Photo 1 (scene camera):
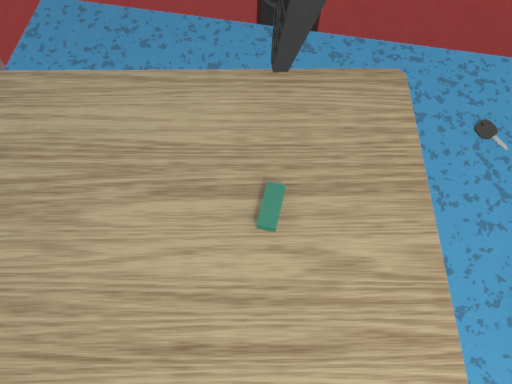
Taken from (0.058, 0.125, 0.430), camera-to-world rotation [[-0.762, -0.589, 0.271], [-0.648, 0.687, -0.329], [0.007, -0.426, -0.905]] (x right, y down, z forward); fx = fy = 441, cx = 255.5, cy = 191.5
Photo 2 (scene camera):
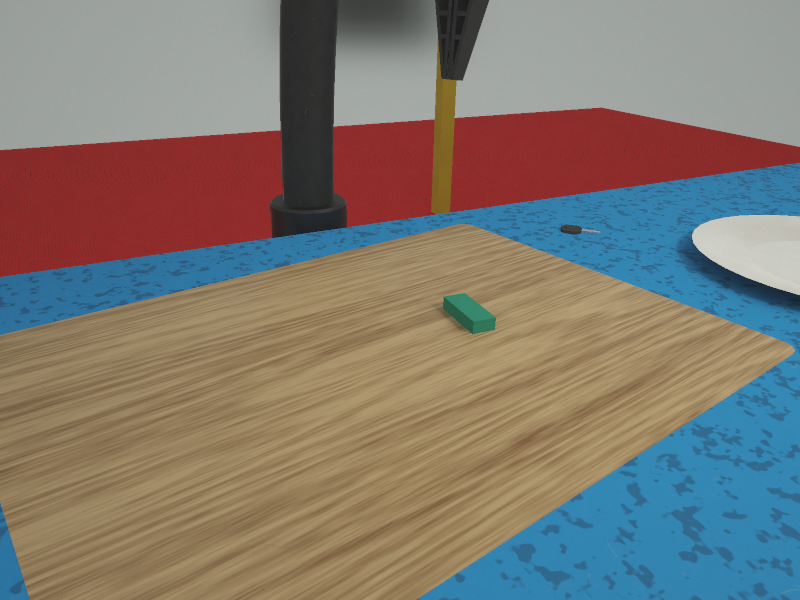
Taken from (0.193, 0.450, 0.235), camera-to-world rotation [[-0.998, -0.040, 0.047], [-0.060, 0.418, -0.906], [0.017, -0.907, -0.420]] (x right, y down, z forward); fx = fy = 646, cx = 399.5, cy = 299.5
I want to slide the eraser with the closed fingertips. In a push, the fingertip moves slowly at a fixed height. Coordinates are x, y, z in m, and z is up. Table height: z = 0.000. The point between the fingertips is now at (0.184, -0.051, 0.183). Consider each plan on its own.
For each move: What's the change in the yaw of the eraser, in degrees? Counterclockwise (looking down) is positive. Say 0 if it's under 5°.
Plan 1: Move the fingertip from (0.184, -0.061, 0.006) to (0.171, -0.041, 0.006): 0
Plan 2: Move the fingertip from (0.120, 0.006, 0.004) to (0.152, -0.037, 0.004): 0
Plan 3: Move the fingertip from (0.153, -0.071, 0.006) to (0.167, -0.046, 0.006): 12
